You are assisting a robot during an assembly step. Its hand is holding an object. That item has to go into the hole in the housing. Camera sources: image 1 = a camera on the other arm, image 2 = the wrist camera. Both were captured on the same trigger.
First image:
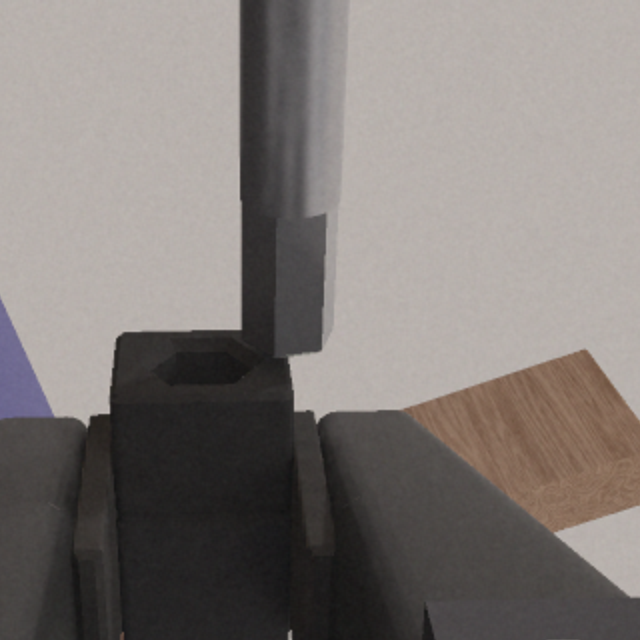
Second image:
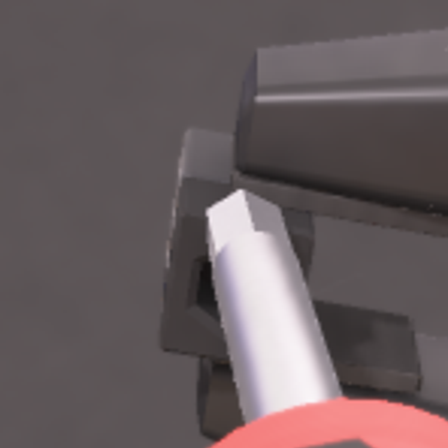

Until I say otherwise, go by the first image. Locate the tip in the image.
(287, 338)
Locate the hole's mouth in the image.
(200, 360)
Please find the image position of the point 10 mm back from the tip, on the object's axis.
(290, 197)
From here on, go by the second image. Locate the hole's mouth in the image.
(236, 293)
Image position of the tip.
(243, 227)
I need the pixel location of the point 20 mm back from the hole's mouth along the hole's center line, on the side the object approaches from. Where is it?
(235, 392)
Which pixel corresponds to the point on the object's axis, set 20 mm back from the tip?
(270, 326)
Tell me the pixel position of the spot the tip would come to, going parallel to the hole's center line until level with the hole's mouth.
(243, 221)
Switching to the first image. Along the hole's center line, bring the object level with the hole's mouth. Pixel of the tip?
(287, 356)
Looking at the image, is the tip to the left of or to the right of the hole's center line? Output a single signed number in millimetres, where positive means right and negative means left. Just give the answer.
+6
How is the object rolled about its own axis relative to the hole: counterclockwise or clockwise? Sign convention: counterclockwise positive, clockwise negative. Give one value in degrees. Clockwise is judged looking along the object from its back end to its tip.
+11
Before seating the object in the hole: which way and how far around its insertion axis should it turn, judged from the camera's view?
clockwise 11°
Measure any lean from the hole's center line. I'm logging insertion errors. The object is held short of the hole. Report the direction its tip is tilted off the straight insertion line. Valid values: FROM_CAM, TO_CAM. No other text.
FROM_CAM
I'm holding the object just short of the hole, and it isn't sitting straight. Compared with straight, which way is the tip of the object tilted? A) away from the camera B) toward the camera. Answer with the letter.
A
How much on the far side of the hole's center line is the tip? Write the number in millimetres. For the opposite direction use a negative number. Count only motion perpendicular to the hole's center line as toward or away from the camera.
+1
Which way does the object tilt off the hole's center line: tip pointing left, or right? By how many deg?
0°
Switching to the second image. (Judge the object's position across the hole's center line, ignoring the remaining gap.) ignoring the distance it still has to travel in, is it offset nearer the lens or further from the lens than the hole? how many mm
nearer the lens, 6 mm
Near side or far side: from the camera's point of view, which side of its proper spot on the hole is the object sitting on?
Near side
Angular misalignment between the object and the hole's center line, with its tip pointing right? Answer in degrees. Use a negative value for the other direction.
-5
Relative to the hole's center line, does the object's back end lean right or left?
right
